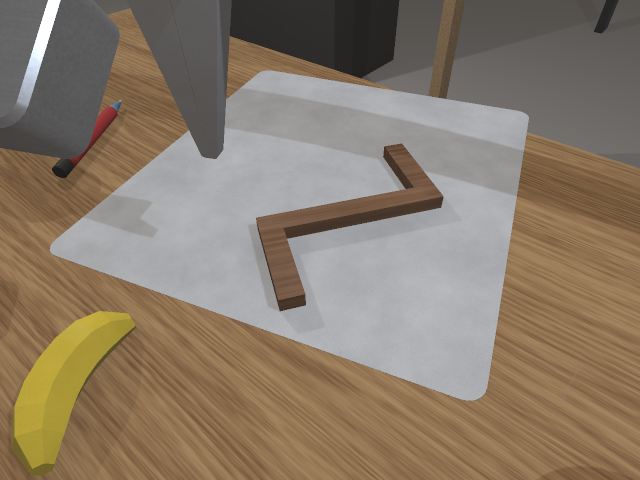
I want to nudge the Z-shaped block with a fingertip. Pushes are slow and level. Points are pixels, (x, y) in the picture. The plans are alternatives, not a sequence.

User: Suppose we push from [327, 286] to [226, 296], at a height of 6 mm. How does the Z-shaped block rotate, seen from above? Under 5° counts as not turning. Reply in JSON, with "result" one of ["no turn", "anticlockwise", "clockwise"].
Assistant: {"result": "clockwise"}

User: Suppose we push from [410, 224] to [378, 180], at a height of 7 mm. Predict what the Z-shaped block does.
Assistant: It slides, and turns counterclockwise by about 25° (seen from above).

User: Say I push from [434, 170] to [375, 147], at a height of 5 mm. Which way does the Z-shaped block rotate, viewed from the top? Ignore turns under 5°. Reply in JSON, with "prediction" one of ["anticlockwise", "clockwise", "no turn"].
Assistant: {"prediction": "anticlockwise"}

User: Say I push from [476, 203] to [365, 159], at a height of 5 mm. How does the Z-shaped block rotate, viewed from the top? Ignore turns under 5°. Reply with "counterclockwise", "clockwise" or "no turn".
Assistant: counterclockwise

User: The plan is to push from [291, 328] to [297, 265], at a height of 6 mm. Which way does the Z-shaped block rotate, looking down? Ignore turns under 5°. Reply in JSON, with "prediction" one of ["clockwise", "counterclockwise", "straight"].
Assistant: {"prediction": "clockwise"}

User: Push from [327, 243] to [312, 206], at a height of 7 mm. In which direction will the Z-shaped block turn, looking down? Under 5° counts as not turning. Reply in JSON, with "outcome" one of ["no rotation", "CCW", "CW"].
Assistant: {"outcome": "CW"}

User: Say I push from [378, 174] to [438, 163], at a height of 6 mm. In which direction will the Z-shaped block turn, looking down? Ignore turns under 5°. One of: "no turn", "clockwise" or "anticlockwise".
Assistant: clockwise

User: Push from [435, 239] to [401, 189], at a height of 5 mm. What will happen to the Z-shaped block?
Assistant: It slides, and turns counterclockwise by about 15° (seen from above).

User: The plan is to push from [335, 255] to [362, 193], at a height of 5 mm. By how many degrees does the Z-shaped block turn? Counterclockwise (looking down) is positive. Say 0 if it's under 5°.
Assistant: 0

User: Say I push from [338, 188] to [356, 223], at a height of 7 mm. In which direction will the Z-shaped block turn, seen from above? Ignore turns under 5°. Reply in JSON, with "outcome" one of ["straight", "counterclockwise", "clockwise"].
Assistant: {"outcome": "straight"}

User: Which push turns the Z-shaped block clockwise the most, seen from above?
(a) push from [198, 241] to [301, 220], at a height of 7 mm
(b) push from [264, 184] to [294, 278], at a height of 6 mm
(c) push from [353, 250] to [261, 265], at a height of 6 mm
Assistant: (c)

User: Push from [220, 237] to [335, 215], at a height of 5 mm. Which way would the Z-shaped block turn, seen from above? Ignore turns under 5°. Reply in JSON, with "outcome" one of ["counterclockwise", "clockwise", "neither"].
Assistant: {"outcome": "neither"}
